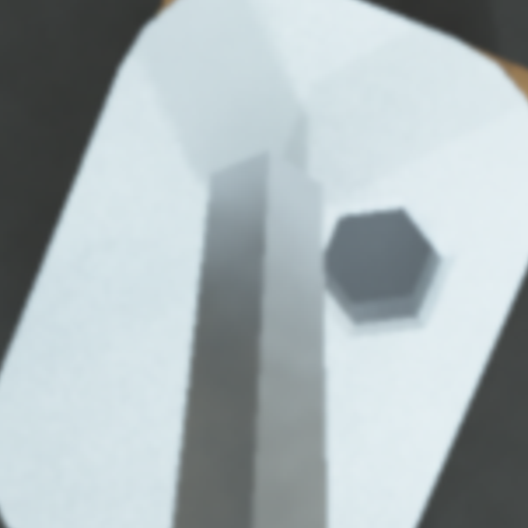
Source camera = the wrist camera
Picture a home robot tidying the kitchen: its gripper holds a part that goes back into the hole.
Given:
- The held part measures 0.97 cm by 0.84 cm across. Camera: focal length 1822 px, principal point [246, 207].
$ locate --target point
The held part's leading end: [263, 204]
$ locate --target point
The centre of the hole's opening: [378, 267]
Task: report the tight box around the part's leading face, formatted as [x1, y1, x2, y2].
[213, 157, 313, 251]
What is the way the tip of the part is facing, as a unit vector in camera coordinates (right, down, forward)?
[0.03, -0.44, 0.90]
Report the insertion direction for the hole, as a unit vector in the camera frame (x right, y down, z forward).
[0.05, -0.11, 0.99]
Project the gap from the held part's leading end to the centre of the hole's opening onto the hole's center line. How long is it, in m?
Can't tell exactly from nearly end-on: probably 0.0010 to 0.0160 m. A side view would settle it.
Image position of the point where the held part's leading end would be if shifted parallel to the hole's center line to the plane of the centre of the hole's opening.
[266, 198]
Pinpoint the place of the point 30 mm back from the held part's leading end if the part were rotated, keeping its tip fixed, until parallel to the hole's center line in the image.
[242, 260]
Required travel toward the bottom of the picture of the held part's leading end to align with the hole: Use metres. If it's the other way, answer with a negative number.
0.0054
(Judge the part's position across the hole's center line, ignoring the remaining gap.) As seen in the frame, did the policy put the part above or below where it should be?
Above
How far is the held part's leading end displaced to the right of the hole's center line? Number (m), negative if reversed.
-0.0088
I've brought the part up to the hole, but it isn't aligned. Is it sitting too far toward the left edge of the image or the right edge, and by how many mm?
The left edge, 8.8 mm
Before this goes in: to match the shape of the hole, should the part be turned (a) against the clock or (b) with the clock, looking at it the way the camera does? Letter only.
b
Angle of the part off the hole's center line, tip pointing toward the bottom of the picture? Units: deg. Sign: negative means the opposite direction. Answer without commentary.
-20
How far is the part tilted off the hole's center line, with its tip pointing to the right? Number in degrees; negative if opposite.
-1
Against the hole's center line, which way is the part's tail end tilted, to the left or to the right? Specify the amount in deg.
Right, 1 degree
